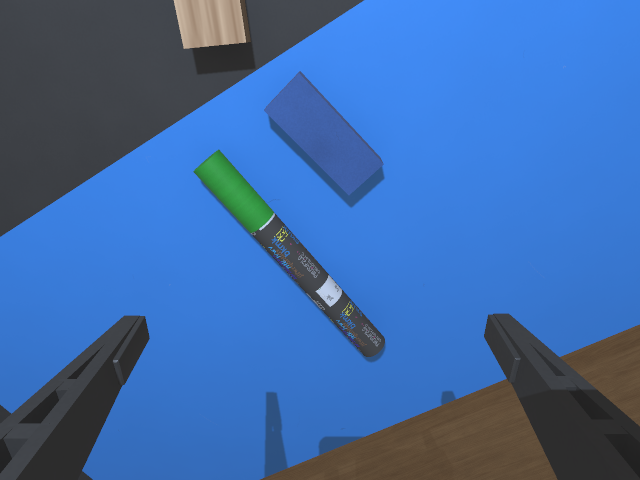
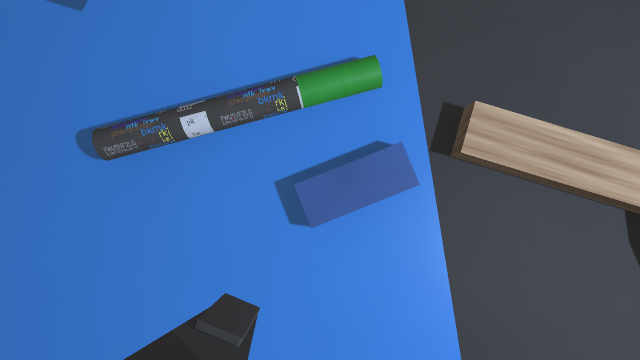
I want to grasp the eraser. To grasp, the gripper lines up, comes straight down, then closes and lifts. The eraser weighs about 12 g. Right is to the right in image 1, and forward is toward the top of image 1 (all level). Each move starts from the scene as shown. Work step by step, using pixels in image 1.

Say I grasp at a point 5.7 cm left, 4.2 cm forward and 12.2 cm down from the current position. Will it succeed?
Open fingertips: (100, 81) and (278, 80)
Their height above the table: 0.5 cm
Way in: a finger hits the eraser at (282, 90).
Answer: No.

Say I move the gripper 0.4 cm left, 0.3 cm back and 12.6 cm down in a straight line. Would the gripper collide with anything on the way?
Path of the gripper's tip: (317, 326) to (307, 175)
Height above the table: 12.7 cm to 0.1 cm
After 11.1 cm, a finger hits the marker at (221, 186).
Answer: Yes.

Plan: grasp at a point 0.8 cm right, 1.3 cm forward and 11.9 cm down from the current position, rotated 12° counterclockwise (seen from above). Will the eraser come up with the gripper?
Open fingertips: (253, 165) and (418, 130)
Their height above the table: 0.8 cm
Way in: clear.
The fingers overlap it by 0.5 cm from their tips.
Width at the pads: 2.9 cm
Once gripped, the pads press on it about 15° from head-on.
Weight: about 12 g
Center of mass: (325, 135), 0.8 cm horizontally from the middle of where it's gripped
The pads can hold that.
Answer: Yes
